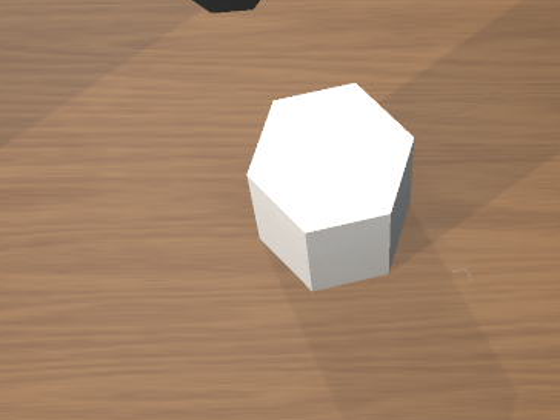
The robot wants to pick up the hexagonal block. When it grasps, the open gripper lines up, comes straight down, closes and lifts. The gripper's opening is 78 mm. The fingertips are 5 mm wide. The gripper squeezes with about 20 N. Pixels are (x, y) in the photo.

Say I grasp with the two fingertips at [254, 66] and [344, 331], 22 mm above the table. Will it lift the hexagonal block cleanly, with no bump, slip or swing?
Yes
